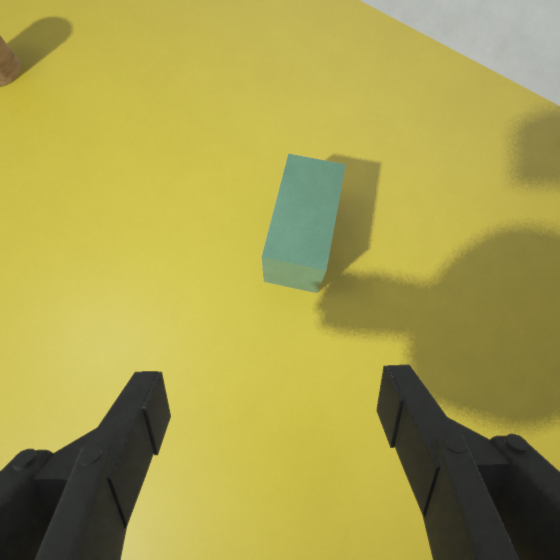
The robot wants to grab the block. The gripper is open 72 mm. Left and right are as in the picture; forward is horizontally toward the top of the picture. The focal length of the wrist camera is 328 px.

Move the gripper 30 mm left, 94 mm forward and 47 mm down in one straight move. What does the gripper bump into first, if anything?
The block
